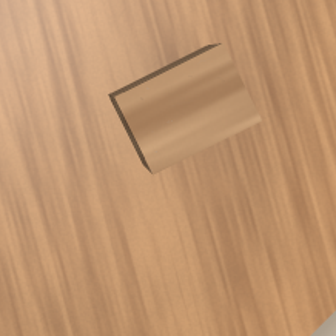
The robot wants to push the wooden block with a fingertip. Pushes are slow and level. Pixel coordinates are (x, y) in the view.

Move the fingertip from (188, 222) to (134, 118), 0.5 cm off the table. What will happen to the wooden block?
It slides, and turns clockwise by about 60° (seen from above).
